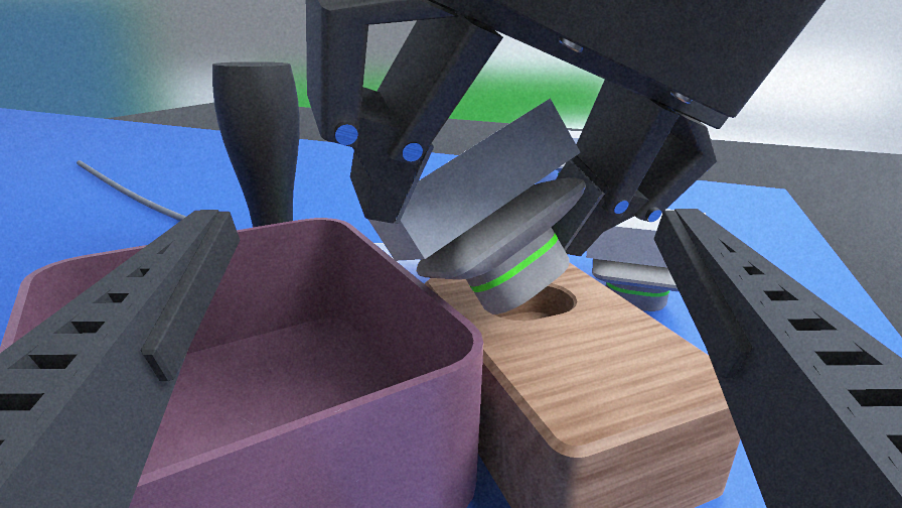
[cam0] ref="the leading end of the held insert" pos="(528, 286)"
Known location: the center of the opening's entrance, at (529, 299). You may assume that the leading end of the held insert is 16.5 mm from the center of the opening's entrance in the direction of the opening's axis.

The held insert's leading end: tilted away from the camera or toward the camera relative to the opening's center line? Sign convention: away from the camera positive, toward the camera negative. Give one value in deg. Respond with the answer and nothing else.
-6
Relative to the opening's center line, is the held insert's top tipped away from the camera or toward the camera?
away
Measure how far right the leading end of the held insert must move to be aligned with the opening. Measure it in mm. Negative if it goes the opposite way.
0
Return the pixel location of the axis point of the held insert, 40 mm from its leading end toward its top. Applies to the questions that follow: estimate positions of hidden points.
(460, 173)
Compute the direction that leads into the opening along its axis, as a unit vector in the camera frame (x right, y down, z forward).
[-0.02, 0.92, 0.40]
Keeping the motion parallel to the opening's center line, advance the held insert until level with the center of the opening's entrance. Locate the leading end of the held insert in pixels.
(524, 332)
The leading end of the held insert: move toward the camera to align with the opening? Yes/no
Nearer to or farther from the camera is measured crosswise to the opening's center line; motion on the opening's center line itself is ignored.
no
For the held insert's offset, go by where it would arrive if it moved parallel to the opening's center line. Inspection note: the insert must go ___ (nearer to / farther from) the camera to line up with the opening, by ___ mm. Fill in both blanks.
Farther from, 23 mm
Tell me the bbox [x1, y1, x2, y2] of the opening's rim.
[483, 282, 573, 319]
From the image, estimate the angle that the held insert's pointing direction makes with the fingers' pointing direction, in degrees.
60°
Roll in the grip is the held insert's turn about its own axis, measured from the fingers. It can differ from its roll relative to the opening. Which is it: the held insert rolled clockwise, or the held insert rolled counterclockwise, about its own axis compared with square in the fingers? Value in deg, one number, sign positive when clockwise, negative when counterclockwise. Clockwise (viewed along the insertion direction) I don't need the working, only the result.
17
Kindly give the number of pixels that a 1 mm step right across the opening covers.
2.8
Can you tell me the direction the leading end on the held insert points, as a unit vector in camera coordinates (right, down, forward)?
[0.52, 0.84, 0.16]
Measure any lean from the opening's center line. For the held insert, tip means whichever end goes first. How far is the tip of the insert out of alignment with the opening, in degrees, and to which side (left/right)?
34 degrees, right
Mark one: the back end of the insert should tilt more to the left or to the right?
right
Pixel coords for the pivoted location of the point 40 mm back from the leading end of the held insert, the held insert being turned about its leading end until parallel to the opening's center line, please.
(540, 156)
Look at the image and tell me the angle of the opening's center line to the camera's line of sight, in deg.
62°
